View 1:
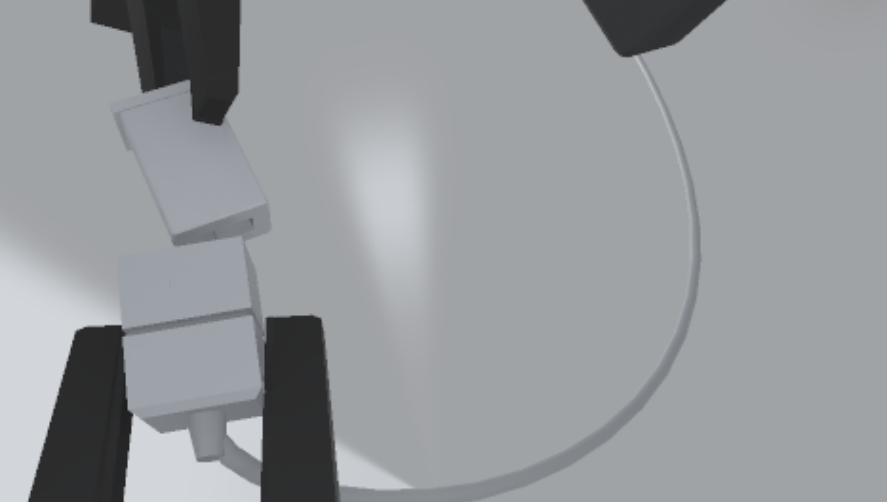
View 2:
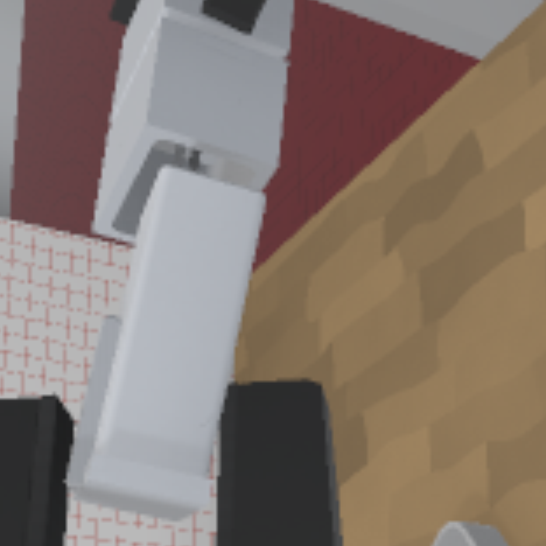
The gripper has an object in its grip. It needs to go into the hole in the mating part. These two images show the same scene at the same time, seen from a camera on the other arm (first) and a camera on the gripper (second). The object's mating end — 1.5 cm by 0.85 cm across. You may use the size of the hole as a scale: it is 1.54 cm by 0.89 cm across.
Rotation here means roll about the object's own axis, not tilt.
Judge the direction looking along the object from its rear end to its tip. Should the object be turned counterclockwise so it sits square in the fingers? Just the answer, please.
yes
